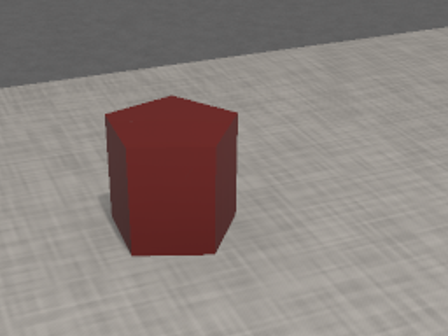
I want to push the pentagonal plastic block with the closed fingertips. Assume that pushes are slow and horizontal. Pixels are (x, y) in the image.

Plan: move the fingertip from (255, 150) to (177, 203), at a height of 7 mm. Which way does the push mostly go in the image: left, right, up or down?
left

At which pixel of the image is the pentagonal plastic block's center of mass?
(172, 175)

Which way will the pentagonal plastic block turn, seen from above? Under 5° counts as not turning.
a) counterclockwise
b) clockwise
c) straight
c
